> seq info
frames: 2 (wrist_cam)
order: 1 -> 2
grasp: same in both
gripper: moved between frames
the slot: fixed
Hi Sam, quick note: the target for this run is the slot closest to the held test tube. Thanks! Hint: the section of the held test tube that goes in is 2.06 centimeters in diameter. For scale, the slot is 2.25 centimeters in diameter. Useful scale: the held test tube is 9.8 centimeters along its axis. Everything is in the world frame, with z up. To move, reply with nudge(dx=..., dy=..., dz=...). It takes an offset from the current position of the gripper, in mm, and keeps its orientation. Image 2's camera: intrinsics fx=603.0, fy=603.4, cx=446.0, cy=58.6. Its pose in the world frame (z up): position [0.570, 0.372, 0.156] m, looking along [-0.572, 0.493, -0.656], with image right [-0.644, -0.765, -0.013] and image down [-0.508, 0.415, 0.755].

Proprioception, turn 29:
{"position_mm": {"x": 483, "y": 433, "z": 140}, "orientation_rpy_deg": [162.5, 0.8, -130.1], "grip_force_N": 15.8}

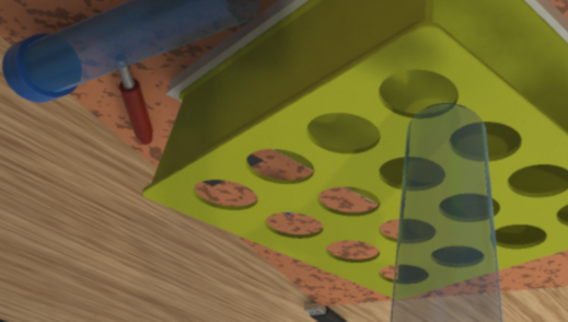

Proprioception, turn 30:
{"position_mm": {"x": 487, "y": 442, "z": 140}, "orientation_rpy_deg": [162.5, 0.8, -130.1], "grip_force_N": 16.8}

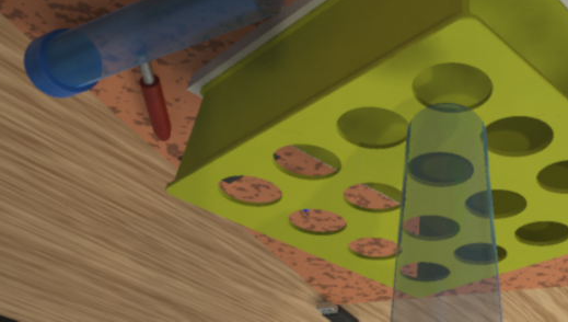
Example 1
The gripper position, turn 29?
{"x": 483, "y": 433, "z": 140}

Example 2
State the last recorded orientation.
[162.5, 0.8, -130.1]
